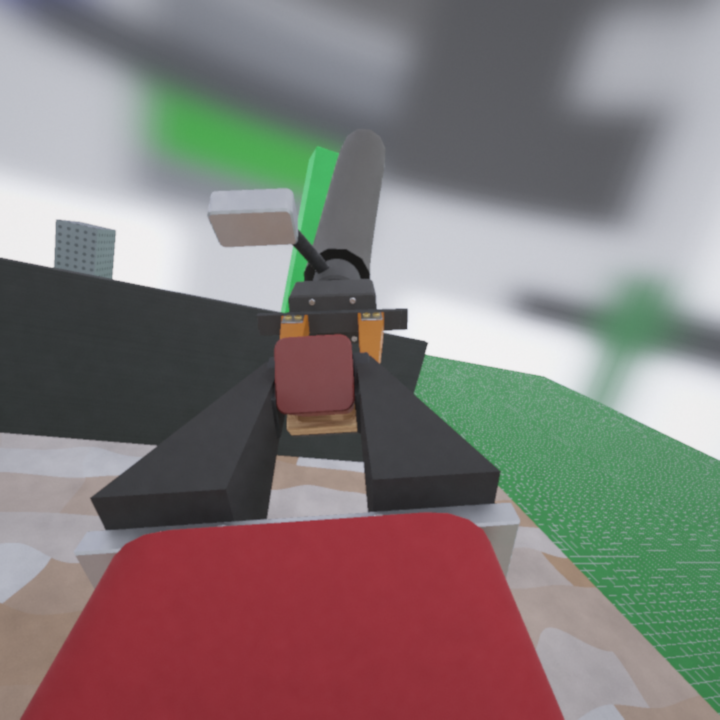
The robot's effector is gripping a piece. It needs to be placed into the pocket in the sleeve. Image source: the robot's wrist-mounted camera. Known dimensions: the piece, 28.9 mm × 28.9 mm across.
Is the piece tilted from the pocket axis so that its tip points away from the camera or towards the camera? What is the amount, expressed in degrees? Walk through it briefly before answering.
If it were straight, the piece would be seen about 18° from end-on
It's seen about 7° from end-on
Its tail end leans 18 - 7 = 11° towards the camera, so its tip points away from the camera
Answer: 11° away
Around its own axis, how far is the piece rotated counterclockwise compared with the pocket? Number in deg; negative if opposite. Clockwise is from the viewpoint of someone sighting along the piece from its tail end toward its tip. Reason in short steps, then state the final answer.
Across its tip, its midline runs from x=295, y=387 to x=351, y=384
Matched to the pocket, that would run from x=295, y=387 to x=351, y=384
So it's rolled about 0°
Answer: 0
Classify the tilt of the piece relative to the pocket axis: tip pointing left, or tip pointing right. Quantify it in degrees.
3° right
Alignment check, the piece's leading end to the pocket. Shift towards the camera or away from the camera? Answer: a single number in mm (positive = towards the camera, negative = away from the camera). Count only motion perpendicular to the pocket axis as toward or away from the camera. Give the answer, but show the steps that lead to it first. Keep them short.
Tip at x=324, y=385, pocket at x=324, y=390
Gap along the axis ≈ 8.5 mm
Pushed straight in, it lands at x=325, y=390
Its miss has a component of 0.3 px towards the camera
Scale that way ≈ 1.85 px/mm
Offset = 0.3 / 1.85 = 0.2 mm
Answer: -0.2
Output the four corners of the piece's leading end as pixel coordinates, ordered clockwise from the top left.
x=295, y=359, x=350, y=356, x=353, y=412, x=296, y=415
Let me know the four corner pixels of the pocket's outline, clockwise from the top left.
x=293, y=364, x=352, y=361, x=355, y=418, x=293, y=422
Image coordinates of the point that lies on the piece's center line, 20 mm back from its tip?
x=320, y=381
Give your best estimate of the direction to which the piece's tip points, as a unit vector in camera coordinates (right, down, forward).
[-0.02, 0.16, 0.99]
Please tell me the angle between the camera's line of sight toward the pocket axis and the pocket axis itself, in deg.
18
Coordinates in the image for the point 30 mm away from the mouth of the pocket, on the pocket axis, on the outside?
x=319, y=370
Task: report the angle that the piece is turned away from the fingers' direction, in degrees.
36
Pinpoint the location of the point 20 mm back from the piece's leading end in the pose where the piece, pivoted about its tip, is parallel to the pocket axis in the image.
x=320, y=372
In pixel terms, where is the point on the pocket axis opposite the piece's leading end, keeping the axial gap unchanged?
x=322, y=385
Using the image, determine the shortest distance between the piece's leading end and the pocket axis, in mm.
0.6
